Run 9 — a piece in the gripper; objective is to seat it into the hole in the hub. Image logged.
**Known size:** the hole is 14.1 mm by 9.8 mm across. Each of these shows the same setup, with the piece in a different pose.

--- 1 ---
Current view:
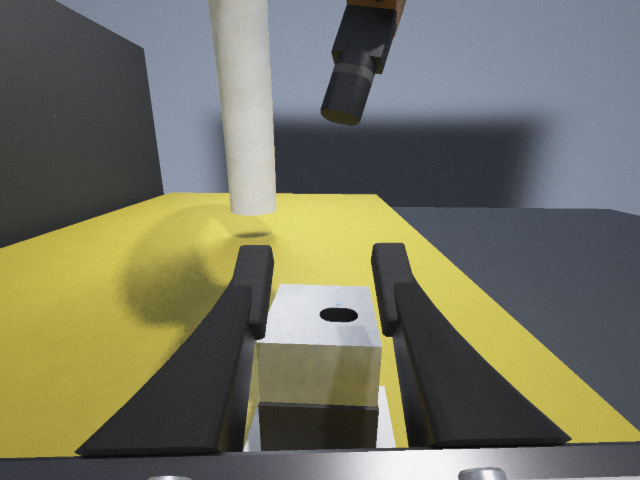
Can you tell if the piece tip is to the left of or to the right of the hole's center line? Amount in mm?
1.4 mm left
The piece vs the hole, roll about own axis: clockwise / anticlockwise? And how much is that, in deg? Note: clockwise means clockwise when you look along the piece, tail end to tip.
13° clockwise
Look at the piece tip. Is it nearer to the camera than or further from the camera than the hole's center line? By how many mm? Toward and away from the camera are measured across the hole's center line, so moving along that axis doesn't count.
2.5 mm nearer
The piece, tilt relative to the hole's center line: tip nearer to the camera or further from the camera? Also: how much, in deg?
22° nearer
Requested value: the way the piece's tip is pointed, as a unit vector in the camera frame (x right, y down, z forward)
[-0.30, 0.95, -0.08]

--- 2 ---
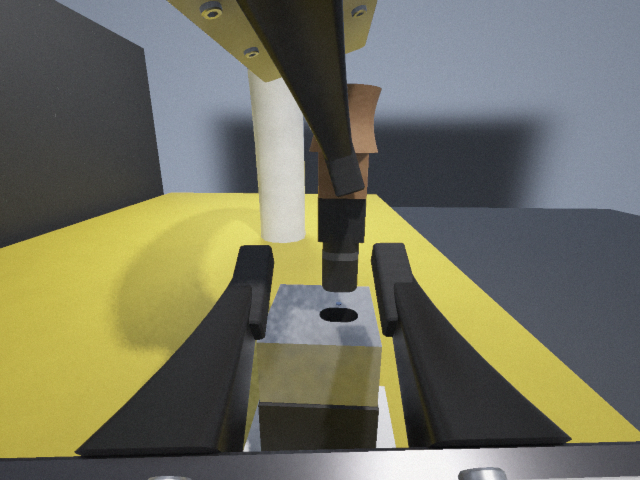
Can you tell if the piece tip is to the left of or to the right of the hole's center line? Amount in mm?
0.0 mm
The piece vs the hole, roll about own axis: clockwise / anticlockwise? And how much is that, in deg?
0°
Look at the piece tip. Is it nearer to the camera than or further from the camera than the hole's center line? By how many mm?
0.0 mm
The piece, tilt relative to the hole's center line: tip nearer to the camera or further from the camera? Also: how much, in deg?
0°
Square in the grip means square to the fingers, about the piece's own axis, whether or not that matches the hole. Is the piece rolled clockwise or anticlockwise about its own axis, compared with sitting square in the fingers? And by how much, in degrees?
0°
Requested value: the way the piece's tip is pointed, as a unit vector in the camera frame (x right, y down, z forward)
[-0.01, 0.96, 0.29]

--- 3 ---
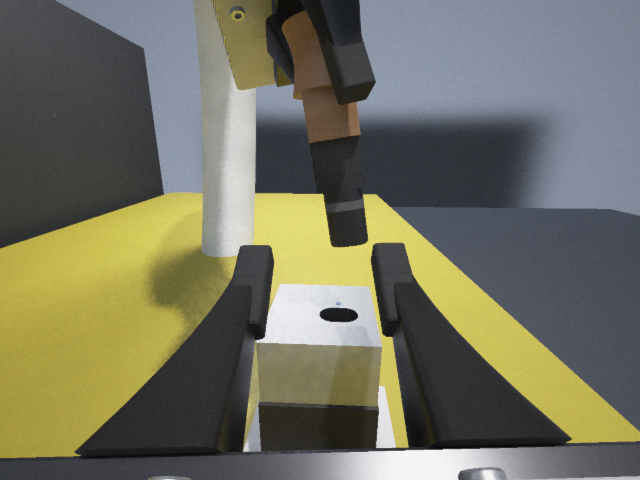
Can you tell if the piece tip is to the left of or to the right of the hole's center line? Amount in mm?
2.9 mm right
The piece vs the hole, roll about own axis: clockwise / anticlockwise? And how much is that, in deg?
2° clockwise
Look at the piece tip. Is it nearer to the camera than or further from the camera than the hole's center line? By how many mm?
3.0 mm nearer
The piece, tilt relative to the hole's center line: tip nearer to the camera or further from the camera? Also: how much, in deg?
2° nearer
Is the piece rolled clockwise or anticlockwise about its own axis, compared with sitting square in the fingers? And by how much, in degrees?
16° clockwise
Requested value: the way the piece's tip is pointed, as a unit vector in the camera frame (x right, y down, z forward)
[0.15, 0.96, 0.24]

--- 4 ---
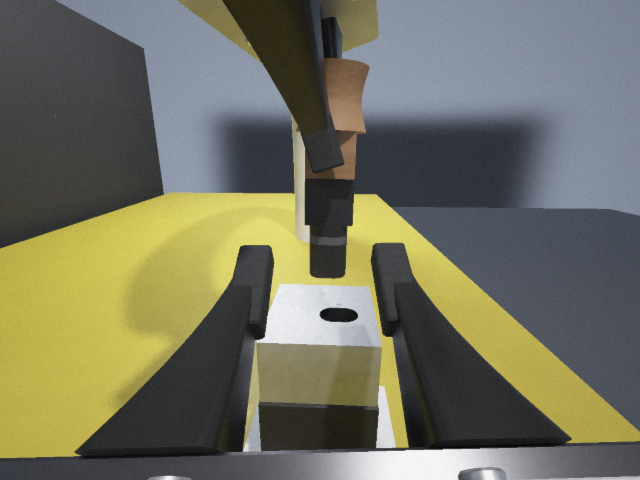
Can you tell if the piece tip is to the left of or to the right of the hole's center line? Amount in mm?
4.3 mm left
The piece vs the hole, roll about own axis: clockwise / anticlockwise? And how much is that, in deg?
1° anticlockwise
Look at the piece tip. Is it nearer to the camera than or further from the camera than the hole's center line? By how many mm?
1.8 mm nearer
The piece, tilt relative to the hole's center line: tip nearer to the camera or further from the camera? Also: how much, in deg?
2° nearer
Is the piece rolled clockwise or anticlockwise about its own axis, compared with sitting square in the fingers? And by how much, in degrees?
10° anticlockwise
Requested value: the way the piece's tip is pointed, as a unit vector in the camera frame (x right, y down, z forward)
[-0.02, 0.97, 0.25]

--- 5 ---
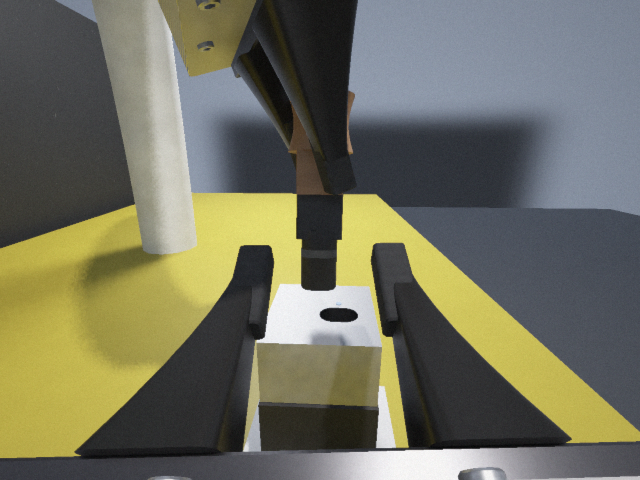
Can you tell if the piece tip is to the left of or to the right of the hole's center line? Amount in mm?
7.4 mm left
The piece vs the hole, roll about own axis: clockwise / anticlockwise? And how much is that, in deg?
2° anticlockwise
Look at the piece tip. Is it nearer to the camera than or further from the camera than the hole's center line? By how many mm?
0.1 mm further
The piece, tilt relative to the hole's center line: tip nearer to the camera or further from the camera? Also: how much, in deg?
7° nearer
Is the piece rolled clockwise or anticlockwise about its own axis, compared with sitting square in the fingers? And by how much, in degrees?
22° clockwise
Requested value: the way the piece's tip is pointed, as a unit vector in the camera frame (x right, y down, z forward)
[-0.02, 0.99, 0.17]

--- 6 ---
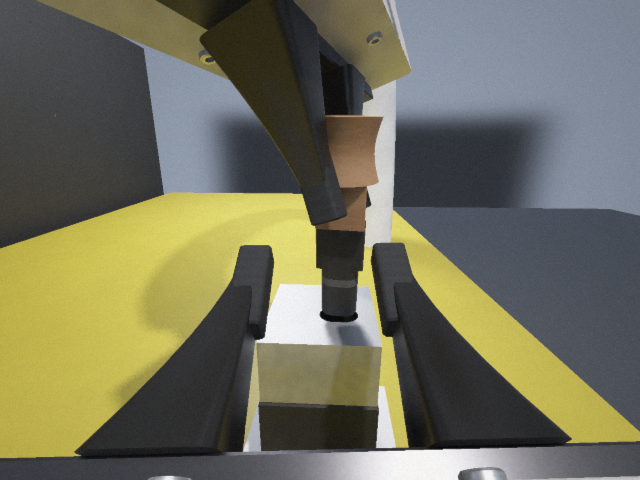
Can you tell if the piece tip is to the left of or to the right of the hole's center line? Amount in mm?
0.1 mm left
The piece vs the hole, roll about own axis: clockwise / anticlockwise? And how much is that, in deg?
5° clockwise
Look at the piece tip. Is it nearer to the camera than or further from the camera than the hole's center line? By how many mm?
1.7 mm nearer
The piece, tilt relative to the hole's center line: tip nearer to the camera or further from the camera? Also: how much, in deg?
6° further
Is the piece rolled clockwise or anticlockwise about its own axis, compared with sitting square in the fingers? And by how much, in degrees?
15° anticlockwise
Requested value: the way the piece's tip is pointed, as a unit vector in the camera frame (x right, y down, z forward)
[-0.01, 0.92, 0.38]

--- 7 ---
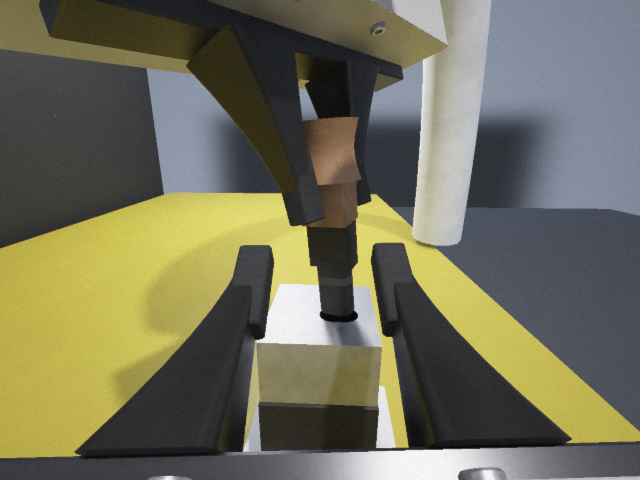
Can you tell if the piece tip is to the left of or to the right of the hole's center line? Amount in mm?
0.5 mm left
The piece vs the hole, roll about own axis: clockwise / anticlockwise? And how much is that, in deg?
21° clockwise
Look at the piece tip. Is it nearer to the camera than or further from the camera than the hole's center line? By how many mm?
0.4 mm nearer
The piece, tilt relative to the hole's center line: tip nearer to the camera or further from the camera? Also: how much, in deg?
1° further
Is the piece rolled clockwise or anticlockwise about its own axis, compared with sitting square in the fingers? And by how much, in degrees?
15° anticlockwise
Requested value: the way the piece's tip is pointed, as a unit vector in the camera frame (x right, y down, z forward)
[0.08, 0.95, 0.29]

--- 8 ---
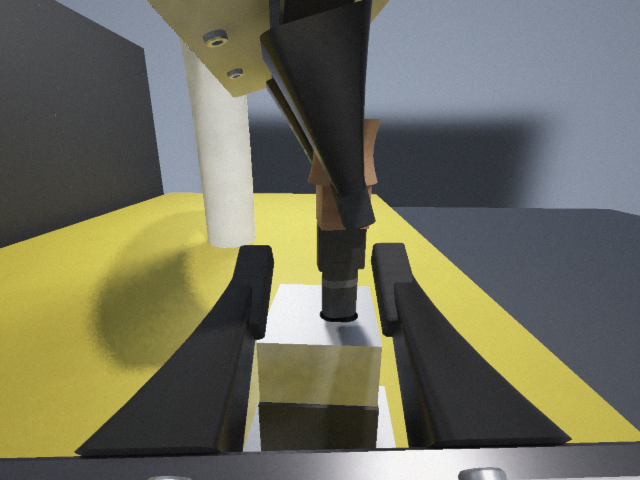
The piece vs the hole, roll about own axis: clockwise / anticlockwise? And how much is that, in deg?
11° anticlockwise
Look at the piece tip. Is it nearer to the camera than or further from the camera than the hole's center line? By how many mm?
1.7 mm nearer
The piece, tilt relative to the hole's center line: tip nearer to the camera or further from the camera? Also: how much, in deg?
3° further
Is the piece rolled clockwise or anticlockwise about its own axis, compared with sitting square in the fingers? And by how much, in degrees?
0°
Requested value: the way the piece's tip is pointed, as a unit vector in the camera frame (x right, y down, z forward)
[-0.01, 0.94, 0.33]
